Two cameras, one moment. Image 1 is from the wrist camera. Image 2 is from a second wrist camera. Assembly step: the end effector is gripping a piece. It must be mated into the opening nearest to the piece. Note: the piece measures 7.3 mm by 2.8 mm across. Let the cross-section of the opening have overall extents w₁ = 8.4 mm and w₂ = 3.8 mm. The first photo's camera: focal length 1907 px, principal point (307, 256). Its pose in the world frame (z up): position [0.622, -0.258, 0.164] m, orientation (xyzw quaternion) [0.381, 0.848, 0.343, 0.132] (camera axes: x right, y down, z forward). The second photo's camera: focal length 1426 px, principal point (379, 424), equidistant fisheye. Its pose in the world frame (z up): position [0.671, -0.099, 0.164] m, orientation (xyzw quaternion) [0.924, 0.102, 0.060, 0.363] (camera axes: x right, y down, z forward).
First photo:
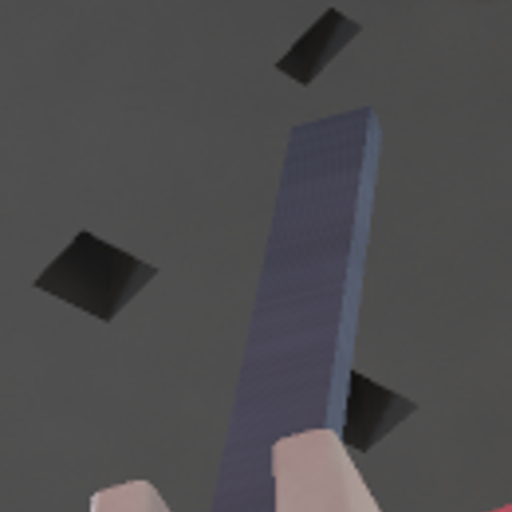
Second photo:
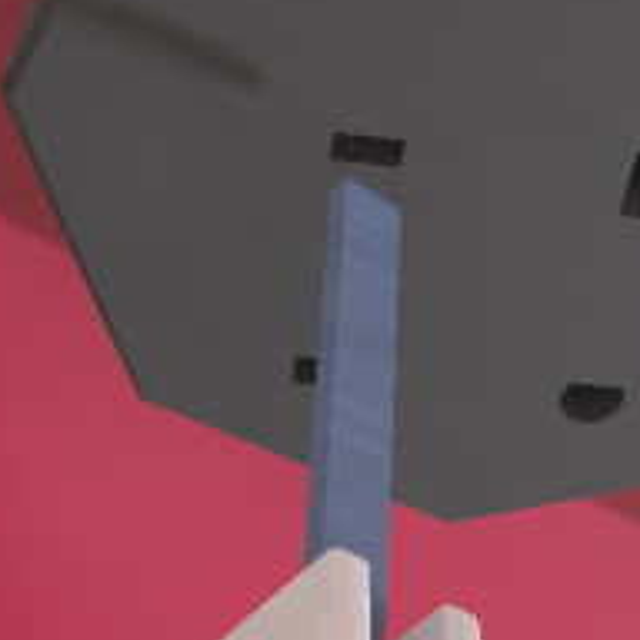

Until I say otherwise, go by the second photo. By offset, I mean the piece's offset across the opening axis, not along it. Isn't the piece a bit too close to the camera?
Yes
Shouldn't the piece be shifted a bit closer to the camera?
No
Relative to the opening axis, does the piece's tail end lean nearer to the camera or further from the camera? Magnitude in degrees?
further, 11°
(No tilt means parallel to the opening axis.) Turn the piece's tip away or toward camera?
away
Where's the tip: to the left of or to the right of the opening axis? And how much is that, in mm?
0 mm
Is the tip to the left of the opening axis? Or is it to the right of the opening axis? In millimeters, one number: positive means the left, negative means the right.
0
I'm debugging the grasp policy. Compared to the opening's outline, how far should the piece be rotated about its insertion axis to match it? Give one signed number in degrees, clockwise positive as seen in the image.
-31°
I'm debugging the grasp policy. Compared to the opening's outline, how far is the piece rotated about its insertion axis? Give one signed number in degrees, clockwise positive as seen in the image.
31°
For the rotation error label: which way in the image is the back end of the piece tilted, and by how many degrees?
Left, 4°
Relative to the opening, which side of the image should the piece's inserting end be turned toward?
Left
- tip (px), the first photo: (336, 129)
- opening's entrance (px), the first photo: (317, 47)
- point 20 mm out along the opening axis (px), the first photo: (327, 192)
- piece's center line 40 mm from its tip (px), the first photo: (286, 421)
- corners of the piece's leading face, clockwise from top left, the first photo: (291, 127), (371, 104), (382, 131), (302, 153)
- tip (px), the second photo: (365, 200)
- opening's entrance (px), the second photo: (367, 150)
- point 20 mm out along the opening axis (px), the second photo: (373, 252)
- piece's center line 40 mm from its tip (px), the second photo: (348, 515)
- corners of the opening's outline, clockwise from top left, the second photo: (333, 132), (406, 140), (400, 168), (328, 160)
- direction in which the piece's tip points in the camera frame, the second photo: [0.03, -0.81, 0.58]
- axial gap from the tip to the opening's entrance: 12 mm
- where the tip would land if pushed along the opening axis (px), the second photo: (362, 143)
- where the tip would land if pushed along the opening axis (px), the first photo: (330, 47)
